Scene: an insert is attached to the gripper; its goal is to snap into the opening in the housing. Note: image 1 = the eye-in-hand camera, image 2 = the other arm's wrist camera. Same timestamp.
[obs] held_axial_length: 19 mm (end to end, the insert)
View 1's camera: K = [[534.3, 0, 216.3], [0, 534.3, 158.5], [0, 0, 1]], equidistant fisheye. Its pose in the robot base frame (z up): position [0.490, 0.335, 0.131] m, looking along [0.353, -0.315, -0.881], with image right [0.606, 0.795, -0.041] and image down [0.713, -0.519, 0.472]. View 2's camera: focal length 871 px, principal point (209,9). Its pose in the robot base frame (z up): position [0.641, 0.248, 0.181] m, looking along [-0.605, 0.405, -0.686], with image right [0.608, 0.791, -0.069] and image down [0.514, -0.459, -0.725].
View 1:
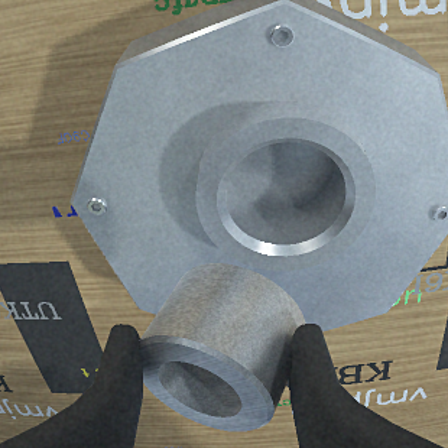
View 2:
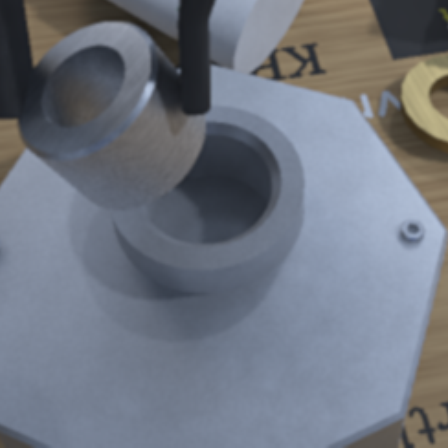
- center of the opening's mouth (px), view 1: (286,201)
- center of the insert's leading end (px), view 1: (239,315)
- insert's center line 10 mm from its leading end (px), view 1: (219,353)
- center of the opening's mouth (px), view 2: (205,180)
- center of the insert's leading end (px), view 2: (138,140)
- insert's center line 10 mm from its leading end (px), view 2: (110,112)
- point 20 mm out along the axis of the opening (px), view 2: (198,120)
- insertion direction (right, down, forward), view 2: [0.07, 0.72, 0.69]
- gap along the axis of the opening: 27 mm
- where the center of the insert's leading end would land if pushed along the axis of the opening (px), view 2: (154,222)
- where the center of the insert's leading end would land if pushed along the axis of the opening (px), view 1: (240,234)

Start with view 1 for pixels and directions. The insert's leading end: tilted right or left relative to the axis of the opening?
right

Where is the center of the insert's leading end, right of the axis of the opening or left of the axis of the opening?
left

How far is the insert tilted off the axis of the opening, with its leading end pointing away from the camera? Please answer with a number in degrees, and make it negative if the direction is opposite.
-4

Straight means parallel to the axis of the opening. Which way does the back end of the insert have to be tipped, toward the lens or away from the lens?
Toward the lens

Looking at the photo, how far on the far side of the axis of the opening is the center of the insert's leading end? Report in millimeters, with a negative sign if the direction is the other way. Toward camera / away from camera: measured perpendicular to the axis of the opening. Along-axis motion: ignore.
9

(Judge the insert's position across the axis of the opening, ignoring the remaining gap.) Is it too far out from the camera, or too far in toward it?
Too far out from the camera, 9 mm.
